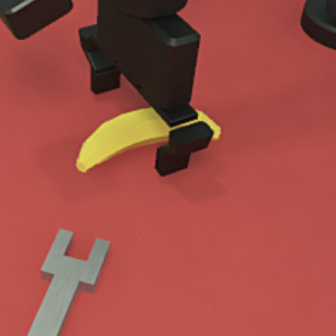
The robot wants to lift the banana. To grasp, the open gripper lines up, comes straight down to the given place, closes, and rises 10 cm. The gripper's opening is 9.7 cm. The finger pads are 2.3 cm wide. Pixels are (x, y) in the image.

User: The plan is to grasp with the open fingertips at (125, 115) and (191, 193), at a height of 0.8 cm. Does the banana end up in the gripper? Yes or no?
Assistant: Yes
